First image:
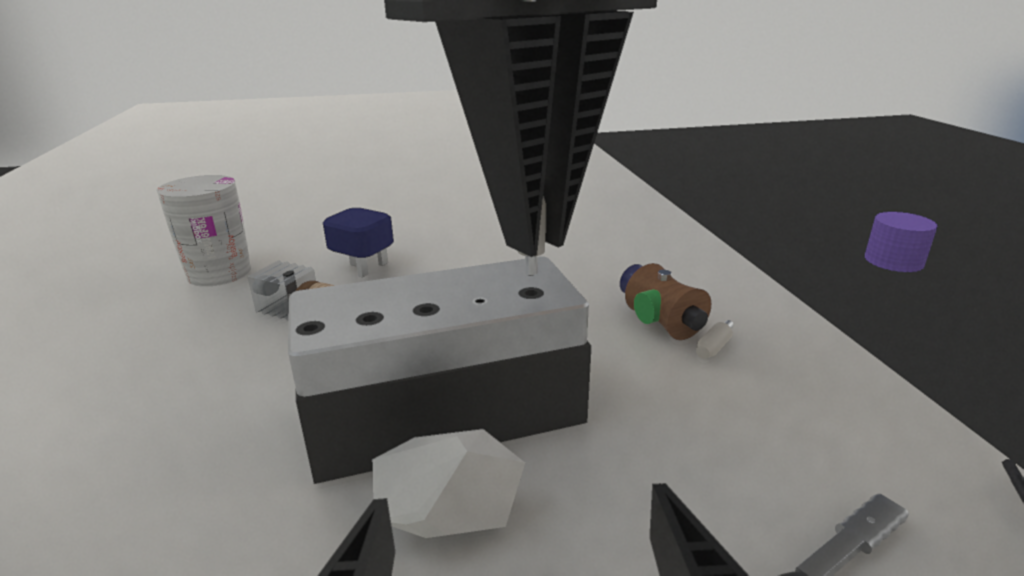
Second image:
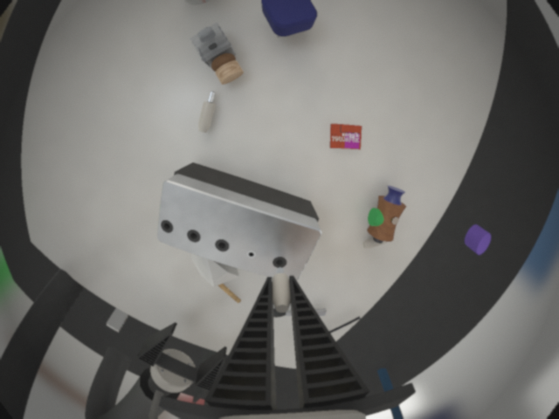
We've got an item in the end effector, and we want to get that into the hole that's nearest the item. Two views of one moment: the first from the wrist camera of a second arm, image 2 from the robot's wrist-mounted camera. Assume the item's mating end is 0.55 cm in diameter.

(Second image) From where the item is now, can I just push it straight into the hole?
Yes. It's lined up and straight, so slide it straight in.
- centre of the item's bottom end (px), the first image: (531, 274)
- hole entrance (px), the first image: (531, 293)
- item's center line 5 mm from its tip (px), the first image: (531, 263)
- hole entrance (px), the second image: (279, 262)
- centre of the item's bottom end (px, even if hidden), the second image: (280, 269)
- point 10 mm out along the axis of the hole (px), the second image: (280, 270)
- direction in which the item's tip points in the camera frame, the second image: [-0.03, -0.38, 0.92]
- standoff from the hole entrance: 9 mm
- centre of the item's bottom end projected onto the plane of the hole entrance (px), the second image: (279, 262)
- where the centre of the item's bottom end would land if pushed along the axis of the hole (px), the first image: (531, 293)

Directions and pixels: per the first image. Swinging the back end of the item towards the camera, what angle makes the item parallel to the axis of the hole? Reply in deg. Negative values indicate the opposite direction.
0

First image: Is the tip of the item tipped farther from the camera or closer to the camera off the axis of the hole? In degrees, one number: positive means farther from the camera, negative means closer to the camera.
0
